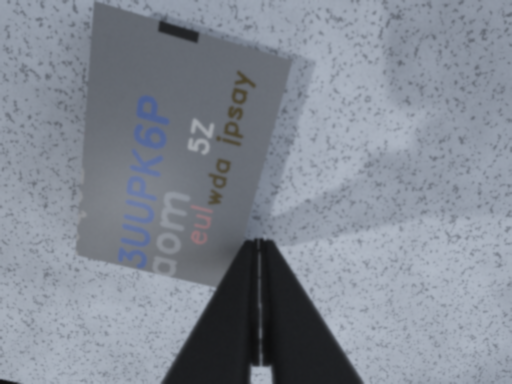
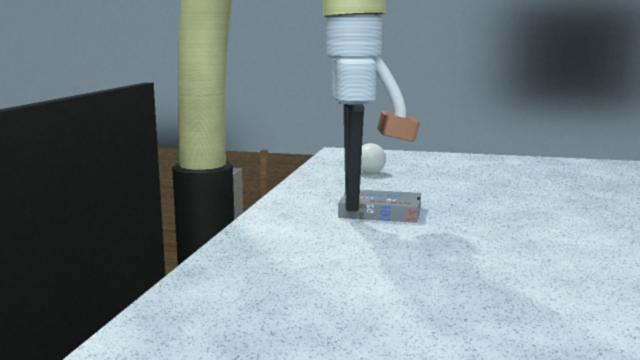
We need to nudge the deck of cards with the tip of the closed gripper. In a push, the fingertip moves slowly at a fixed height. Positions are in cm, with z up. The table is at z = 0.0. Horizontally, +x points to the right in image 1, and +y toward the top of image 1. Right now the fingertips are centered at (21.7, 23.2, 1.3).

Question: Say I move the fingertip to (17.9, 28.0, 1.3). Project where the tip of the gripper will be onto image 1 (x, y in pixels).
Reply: (163, 141)

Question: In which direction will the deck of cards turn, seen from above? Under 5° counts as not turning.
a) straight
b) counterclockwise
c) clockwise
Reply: a

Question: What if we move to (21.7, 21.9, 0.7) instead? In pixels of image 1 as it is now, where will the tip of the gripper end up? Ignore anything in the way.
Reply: (258, 268)
